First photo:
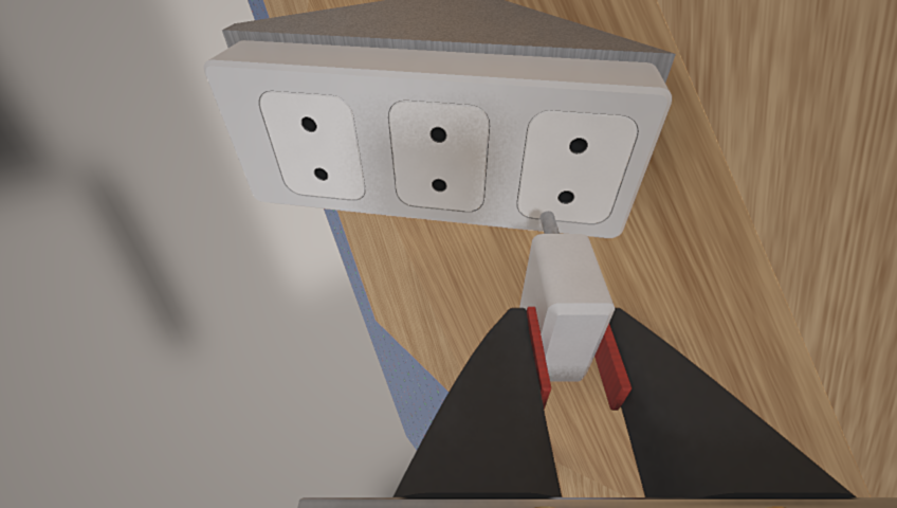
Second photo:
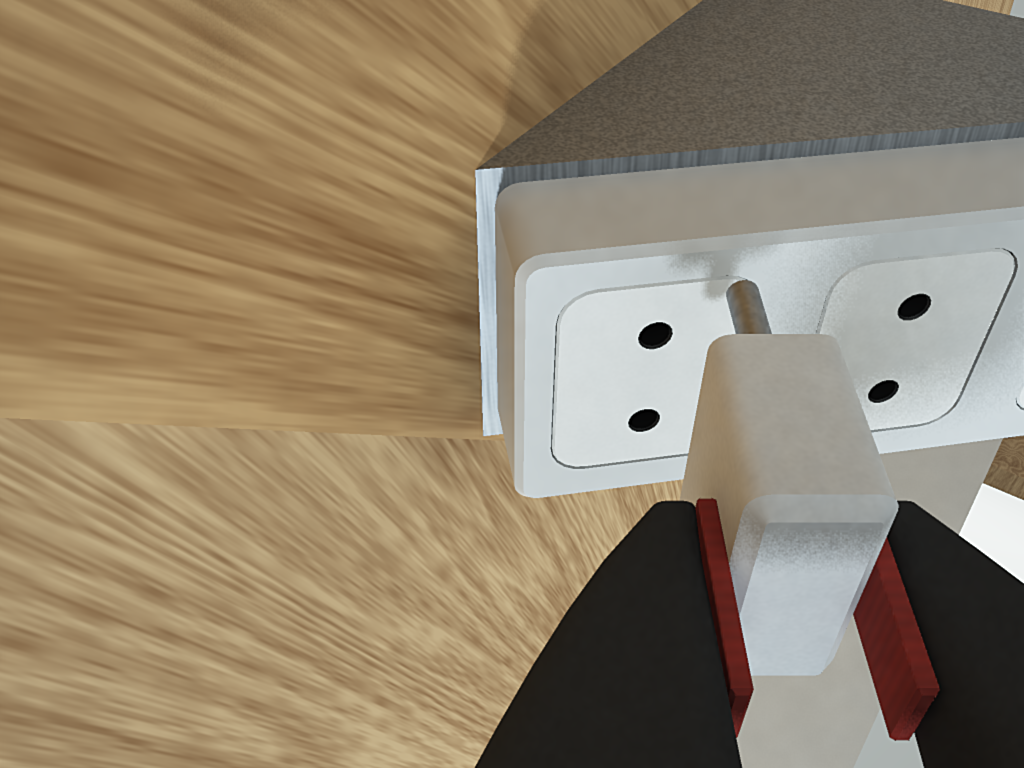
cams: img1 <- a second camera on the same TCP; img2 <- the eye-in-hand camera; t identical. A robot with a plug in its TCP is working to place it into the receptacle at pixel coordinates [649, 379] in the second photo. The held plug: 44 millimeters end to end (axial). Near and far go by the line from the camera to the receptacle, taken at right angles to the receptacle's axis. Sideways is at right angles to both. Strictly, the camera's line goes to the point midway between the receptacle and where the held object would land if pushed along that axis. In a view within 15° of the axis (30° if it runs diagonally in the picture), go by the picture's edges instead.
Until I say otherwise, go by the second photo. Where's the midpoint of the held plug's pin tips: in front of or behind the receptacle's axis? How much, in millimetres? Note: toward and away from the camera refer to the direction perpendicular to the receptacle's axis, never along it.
In front, 13.6 mm

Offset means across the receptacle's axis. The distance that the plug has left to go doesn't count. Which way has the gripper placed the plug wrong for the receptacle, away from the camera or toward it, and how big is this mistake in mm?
Toward the camera, 13.6 mm.

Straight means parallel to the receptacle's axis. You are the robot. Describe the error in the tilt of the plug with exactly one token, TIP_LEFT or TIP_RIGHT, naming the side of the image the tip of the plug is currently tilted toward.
TIP_RIGHT

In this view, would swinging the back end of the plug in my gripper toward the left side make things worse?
Yes
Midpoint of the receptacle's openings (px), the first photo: [571, 172]
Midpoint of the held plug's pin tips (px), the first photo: [542, 238]
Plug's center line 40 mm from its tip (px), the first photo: [567, 339]
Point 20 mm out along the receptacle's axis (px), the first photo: [575, 210]
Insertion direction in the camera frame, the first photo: [0.16, -0.68, 0.71]
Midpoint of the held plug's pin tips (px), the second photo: [730, 343]
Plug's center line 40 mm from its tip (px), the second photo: [788, 577]
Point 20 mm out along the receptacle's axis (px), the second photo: [685, 470]
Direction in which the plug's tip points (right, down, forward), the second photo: [0.00, -0.69, 0.72]
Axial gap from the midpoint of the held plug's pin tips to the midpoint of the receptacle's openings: 12.6 mm
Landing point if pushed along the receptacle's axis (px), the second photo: [703, 289]
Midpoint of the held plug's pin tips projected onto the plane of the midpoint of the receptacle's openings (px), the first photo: [542, 215]
